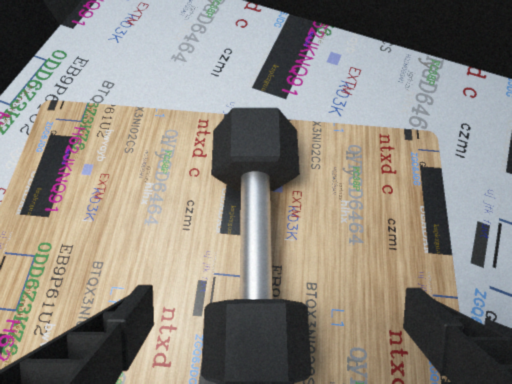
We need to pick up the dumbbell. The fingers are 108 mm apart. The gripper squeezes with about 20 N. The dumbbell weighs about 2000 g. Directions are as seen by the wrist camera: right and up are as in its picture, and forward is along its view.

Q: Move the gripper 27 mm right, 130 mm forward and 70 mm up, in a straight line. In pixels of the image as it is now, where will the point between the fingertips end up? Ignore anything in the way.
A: [300, 167]

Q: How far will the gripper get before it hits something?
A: About 134 mm
